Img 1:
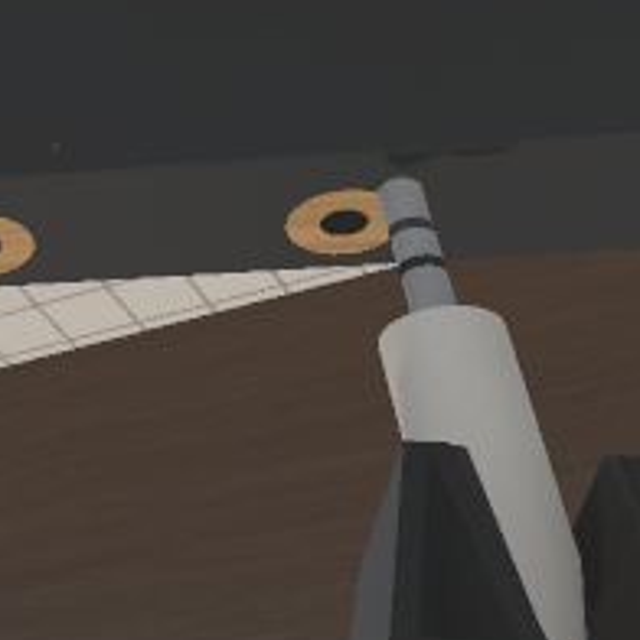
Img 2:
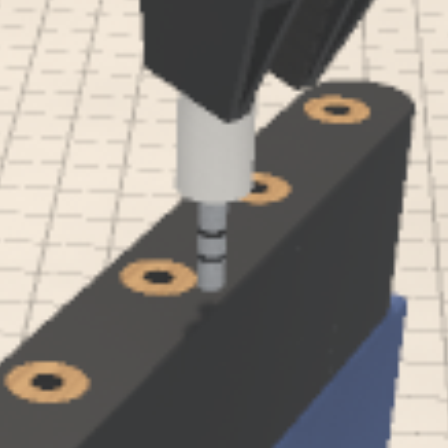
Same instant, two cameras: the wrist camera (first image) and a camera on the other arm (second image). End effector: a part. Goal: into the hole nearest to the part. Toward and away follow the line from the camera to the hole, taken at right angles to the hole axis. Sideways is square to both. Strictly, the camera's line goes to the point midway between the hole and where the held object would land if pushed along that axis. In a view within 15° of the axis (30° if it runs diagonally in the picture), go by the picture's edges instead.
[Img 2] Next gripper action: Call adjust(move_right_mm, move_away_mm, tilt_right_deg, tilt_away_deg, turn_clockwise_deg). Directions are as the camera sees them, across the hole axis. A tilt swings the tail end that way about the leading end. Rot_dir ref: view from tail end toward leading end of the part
adjust(-6.7, 6.6, 2, 1, 0)
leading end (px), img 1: [397, 185]
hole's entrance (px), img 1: [344, 222]
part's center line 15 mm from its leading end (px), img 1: [445, 348]
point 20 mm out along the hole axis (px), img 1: [392, 433]
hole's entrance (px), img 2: [158, 277]
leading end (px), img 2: [210, 287]
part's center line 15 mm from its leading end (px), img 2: [214, 178]
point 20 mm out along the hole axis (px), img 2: [168, 133]
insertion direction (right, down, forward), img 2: [-0.01, 0.83, 0.56]
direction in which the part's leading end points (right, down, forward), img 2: [0.03, 0.82, 0.57]
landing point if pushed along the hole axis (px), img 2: [208, 303]
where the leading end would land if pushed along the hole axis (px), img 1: [391, 161]
